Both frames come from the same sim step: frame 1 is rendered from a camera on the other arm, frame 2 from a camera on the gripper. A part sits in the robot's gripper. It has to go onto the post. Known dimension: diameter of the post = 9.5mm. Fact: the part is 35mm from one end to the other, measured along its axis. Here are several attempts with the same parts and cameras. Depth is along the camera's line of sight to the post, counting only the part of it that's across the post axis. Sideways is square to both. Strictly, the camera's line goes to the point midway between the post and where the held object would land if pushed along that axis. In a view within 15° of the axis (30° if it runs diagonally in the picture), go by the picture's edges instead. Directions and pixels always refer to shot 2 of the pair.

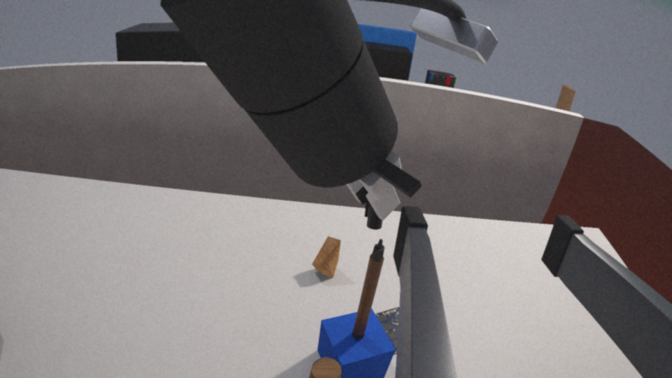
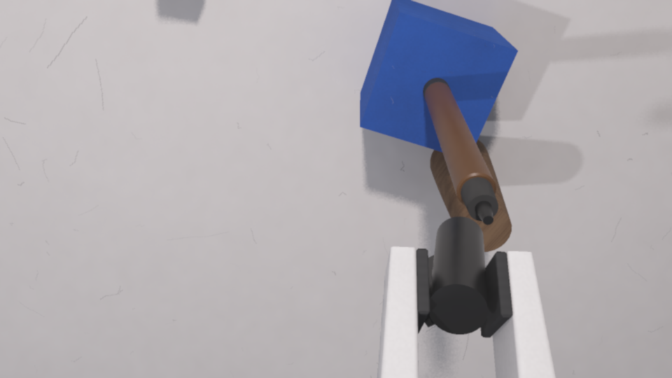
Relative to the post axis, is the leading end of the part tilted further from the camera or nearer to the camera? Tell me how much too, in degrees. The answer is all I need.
Further, 8.7°
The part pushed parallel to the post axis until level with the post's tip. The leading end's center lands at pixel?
[455, 222]
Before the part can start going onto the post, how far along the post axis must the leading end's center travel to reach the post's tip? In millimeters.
8 mm

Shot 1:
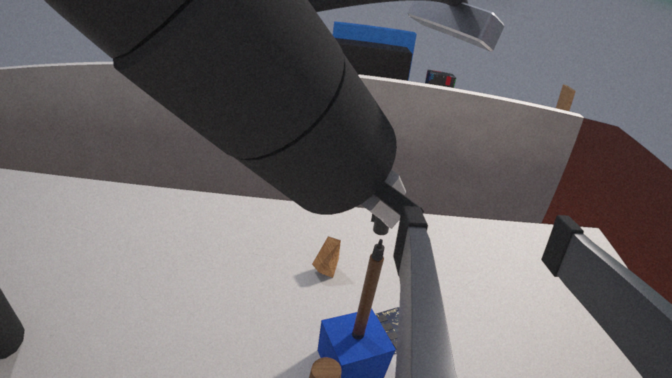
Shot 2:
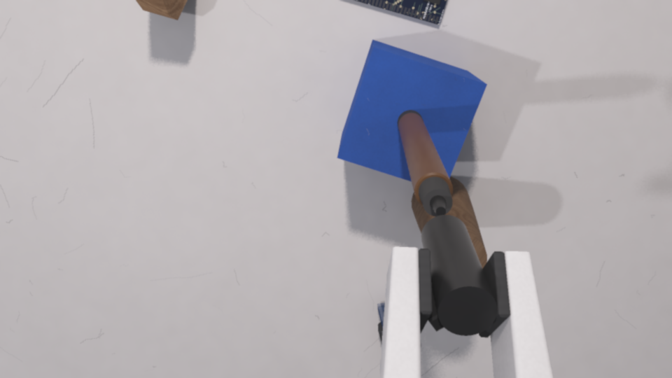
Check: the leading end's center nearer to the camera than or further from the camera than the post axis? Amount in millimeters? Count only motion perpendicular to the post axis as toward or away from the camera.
Further, 3 mm
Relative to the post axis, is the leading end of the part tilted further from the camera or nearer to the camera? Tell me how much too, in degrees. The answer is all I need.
Nearer, 3.6°
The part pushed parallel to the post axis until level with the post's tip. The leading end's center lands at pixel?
[439, 220]
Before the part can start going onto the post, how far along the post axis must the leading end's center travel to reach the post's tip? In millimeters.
10 mm

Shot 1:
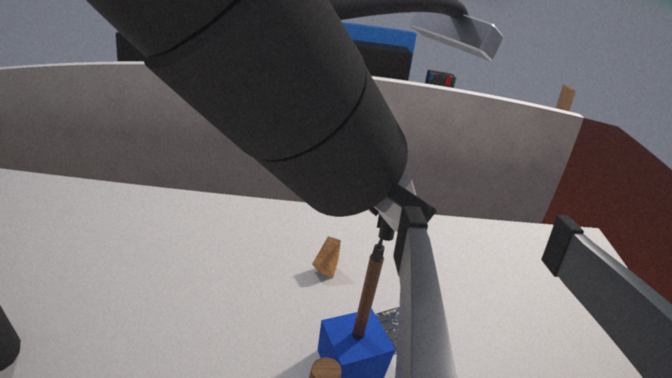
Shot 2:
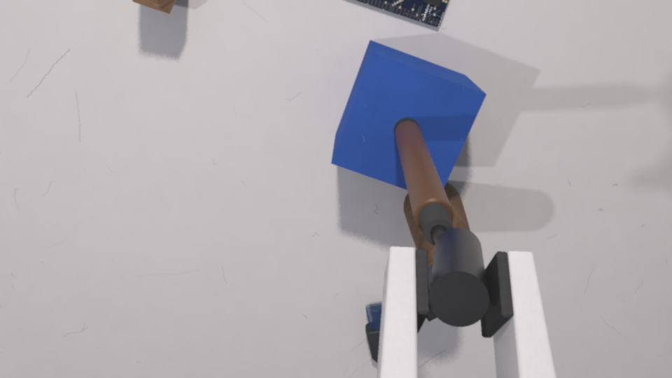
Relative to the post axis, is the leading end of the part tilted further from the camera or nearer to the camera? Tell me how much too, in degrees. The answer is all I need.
Further, 12.1°
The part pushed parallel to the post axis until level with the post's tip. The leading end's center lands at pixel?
[455, 241]
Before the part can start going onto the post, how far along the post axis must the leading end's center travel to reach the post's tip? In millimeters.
5 mm

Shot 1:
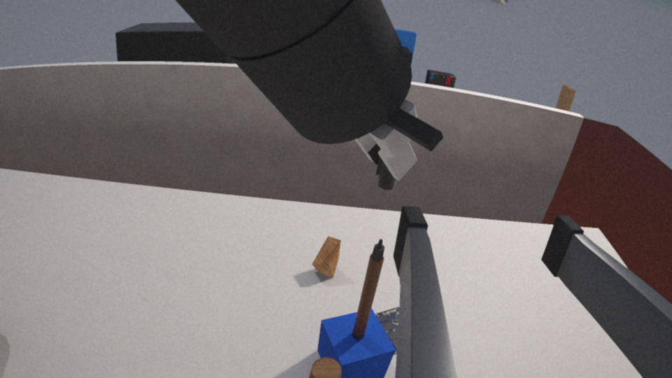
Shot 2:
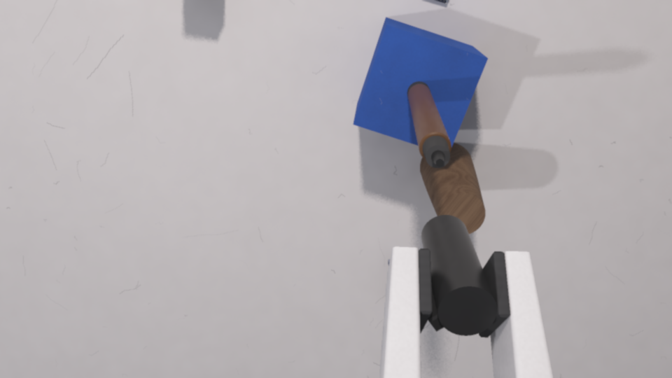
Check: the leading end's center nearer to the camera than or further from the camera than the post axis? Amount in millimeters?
Further, 3 mm
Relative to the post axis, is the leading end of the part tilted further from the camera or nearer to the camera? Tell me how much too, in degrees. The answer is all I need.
Nearer, 1.7°
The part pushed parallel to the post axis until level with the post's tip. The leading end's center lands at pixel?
[429, 174]
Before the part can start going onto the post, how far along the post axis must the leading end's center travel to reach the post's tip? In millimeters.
49 mm
